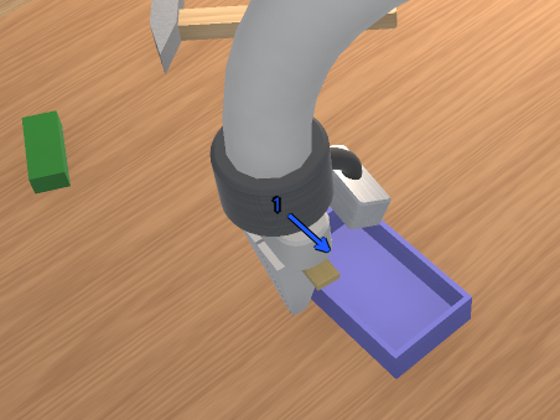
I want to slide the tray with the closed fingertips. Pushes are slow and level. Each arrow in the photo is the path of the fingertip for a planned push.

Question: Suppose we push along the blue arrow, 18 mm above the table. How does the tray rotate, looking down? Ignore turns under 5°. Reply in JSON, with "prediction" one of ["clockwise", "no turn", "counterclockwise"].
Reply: {"prediction": "no turn"}
